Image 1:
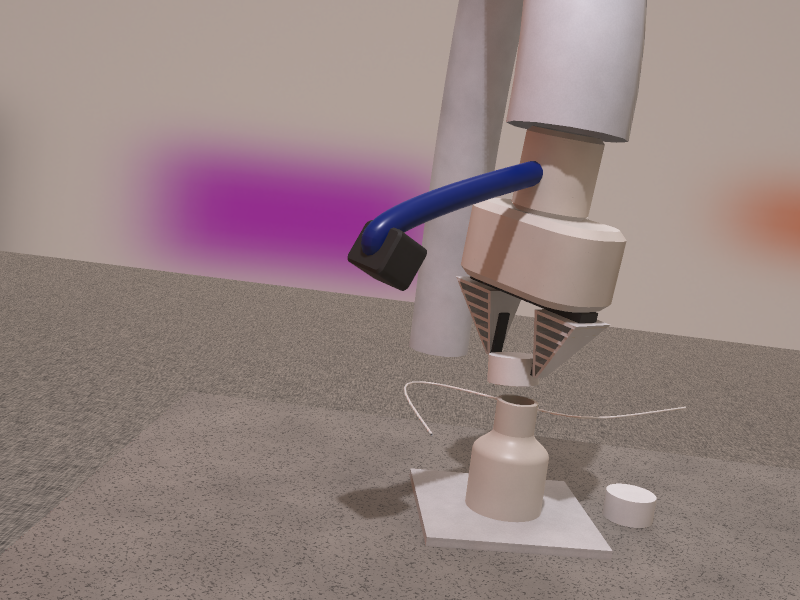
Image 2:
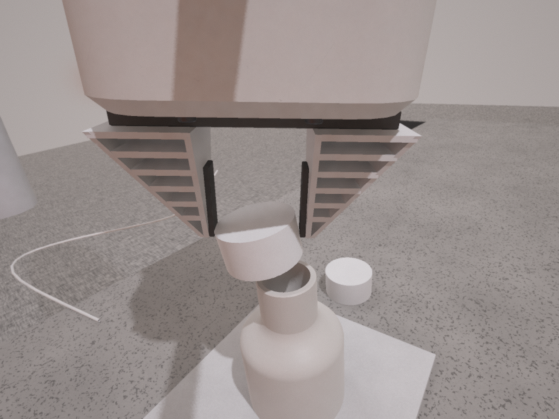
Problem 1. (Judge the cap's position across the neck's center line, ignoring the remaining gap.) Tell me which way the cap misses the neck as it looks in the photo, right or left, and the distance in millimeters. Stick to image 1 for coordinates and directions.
Left, 4.4 millimeters

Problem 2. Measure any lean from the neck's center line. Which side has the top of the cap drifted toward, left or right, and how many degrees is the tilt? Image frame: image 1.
Left, 5°

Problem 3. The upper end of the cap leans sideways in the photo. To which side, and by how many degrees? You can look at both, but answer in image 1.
Left, 5°

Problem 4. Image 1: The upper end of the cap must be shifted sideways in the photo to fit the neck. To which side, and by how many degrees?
Right, 5°

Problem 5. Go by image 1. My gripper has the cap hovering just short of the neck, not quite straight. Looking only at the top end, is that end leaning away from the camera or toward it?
Away from the camera.

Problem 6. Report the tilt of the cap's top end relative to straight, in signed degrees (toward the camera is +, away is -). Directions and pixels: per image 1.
-5°

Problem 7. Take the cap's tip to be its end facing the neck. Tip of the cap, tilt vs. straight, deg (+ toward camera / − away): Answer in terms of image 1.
5°

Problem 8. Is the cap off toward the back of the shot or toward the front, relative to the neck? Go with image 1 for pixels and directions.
Toward the back
